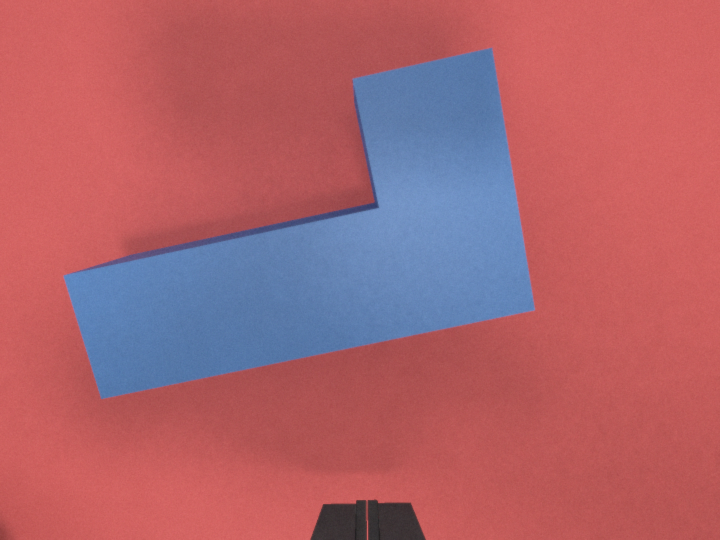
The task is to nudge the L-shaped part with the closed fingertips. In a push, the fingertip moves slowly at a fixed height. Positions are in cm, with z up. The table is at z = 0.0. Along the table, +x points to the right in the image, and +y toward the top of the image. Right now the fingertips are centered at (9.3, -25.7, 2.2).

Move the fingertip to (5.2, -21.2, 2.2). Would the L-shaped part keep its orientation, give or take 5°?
No.

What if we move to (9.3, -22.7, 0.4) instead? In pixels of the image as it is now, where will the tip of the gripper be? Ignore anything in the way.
(366, 350)

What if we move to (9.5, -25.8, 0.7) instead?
(376, 486)
